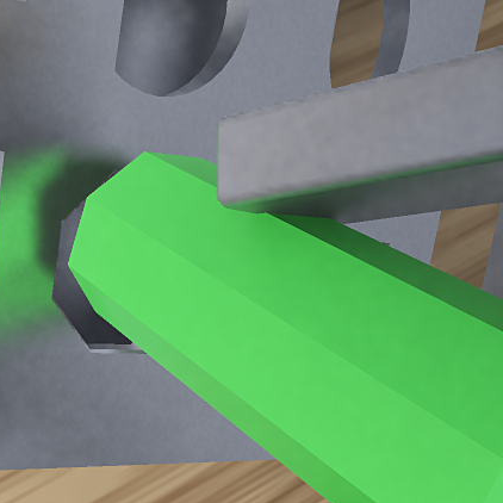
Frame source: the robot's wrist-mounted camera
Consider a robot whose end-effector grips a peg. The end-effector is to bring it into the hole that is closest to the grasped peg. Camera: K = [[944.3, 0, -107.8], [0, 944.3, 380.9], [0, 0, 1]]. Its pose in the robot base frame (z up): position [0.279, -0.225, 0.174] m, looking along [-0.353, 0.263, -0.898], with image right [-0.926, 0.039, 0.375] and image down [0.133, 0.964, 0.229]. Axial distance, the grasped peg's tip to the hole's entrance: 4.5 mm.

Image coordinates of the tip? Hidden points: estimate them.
(143, 234)

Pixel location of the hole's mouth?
(133, 265)

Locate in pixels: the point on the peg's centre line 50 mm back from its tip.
(457, 432)

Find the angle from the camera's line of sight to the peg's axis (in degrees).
41 degrees

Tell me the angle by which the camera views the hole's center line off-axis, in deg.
37 degrees

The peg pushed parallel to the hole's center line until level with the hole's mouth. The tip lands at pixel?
(123, 231)

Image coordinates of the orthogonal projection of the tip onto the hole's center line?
(154, 269)

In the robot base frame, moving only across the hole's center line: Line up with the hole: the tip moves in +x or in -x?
-x

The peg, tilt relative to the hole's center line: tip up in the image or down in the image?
Up

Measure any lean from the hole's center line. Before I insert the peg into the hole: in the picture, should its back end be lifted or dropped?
Lifted

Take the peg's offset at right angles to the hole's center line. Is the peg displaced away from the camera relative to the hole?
No

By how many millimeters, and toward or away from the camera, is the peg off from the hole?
3 mm toward the camera.

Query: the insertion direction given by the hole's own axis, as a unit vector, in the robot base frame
[0.00, 0.00, -1.00]

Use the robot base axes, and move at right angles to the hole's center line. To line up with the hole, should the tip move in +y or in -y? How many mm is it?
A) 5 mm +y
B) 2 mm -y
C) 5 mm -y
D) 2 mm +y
A

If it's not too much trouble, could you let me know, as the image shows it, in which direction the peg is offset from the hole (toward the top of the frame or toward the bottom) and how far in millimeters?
Toward the top of the frame, 4 mm

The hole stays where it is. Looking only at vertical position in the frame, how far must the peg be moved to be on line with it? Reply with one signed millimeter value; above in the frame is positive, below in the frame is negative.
-4 mm

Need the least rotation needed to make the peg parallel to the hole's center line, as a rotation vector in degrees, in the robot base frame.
[15, -2, 0]

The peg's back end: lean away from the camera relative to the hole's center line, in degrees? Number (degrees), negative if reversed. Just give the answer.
1

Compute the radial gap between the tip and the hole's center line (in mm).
5 mm
